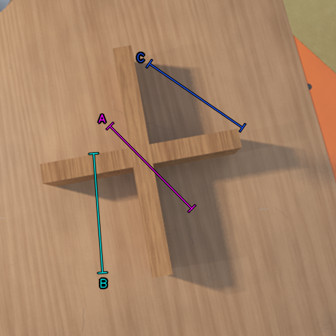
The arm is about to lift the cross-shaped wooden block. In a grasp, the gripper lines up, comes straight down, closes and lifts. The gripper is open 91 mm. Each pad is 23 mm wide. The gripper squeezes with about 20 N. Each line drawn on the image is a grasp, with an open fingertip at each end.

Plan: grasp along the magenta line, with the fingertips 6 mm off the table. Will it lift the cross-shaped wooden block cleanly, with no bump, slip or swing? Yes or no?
Yes
